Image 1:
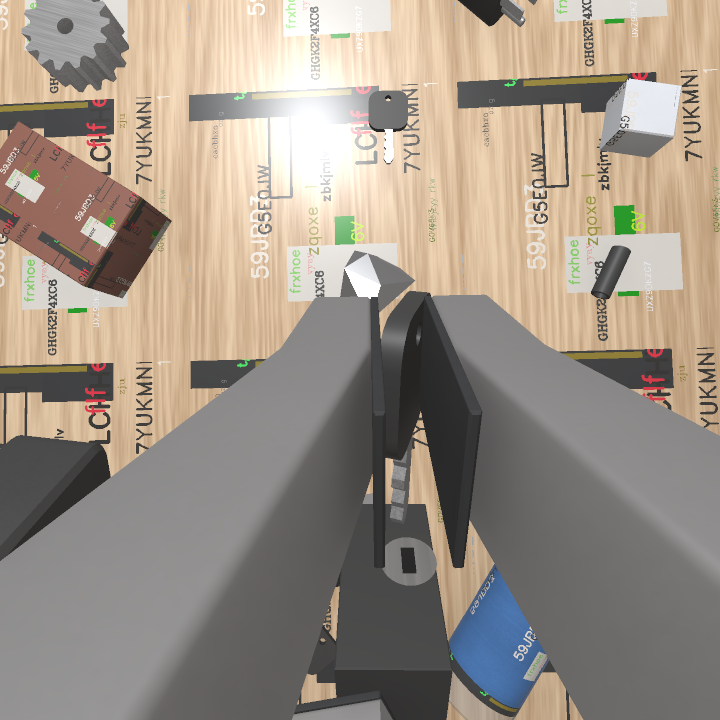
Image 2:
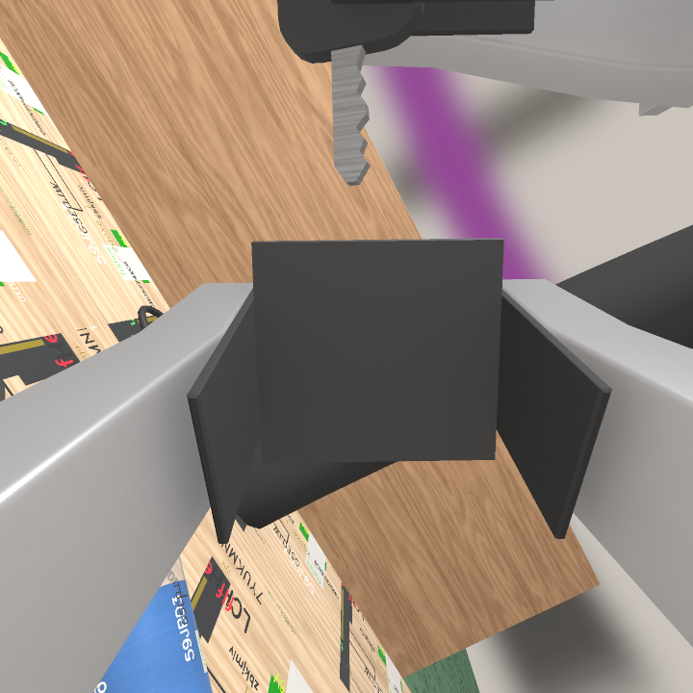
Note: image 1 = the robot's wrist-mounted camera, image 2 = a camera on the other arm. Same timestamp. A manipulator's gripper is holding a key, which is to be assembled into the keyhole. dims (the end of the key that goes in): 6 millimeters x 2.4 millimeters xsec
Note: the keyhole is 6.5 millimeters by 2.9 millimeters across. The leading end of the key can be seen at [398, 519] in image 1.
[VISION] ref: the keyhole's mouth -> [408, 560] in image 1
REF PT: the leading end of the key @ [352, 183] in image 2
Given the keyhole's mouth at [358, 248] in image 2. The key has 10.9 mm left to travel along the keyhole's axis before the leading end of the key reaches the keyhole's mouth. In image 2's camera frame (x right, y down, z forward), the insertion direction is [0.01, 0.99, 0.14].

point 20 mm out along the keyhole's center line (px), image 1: [411, 488]
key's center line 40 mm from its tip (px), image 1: [408, 339]
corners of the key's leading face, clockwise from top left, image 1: [394, 514], [405, 517], [403, 524], [391, 521]
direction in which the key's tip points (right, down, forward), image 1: [0.00, 0.90, 0.43]
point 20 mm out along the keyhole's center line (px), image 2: [357, 133]
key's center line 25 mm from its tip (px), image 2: [349, 29]
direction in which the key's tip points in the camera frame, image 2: [0.02, 0.99, 0.12]
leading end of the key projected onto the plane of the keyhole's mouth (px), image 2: [353, 247]
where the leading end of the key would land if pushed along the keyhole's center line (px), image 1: [397, 556]
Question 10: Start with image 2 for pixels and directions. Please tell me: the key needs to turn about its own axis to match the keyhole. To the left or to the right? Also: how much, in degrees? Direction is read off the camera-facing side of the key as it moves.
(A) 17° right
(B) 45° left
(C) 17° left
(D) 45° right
A
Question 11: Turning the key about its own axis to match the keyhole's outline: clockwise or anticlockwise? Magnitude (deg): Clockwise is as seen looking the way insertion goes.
anticlockwise, 17°
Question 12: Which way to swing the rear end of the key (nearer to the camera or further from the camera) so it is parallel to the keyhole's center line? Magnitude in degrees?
nearer, 1°
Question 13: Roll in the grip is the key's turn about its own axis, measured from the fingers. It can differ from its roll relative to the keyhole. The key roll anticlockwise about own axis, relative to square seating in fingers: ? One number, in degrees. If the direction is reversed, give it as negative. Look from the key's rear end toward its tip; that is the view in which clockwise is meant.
-17
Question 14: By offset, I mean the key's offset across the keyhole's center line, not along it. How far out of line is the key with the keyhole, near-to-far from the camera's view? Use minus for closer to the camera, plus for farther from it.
-2 mm
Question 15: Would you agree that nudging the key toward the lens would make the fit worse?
Yes
